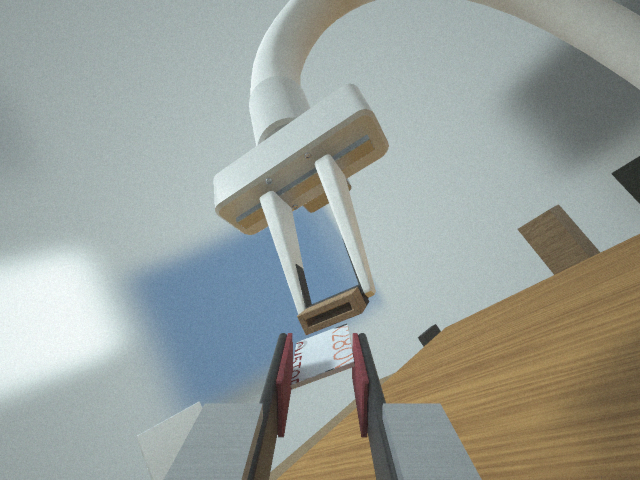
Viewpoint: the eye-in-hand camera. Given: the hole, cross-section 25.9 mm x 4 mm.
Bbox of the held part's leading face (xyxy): [296, 323, 348, 346]
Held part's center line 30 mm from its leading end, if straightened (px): (297, 364)
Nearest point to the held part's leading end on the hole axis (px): (314, 329)
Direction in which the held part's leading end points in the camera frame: [0.00, -0.20, 0.98]
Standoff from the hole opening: 22.1 mm
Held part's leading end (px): (322, 334)
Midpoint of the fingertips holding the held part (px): (322, 354)
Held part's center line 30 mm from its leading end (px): (322, 372)
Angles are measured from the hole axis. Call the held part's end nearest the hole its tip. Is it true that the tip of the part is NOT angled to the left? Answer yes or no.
no
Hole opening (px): (328, 315)
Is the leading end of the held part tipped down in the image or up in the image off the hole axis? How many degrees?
Up, 4°
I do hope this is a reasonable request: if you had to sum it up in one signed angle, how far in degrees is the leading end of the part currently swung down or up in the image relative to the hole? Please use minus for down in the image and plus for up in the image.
+4°
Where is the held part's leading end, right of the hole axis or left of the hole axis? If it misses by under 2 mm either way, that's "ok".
Right
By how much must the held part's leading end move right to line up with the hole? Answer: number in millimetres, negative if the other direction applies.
-3.8
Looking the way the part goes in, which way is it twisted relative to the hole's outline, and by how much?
Clockwise, 5°
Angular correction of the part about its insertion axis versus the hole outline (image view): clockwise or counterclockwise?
counterclockwise
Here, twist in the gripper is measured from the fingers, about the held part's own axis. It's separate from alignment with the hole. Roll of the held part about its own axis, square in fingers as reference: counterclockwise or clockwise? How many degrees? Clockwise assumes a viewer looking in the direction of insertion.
Counterclockwise, 22°
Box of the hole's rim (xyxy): [305, 302, 352, 327]
